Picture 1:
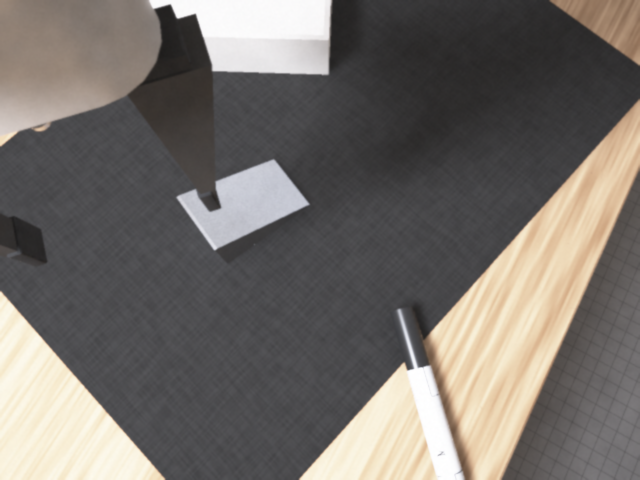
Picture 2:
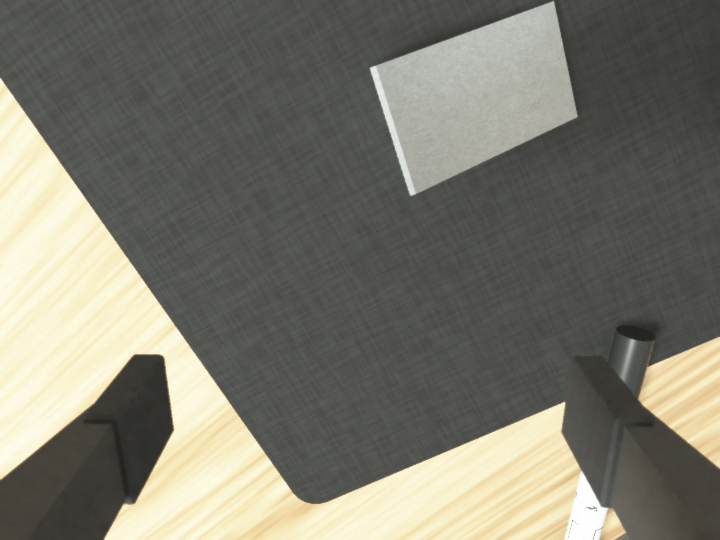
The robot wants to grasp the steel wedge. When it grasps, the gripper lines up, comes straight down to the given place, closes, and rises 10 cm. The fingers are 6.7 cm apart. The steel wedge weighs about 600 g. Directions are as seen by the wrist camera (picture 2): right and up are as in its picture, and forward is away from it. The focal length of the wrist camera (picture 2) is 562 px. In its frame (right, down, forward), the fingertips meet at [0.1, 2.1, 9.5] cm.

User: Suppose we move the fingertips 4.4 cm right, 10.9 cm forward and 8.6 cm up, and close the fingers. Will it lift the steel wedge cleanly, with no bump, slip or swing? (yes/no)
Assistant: no
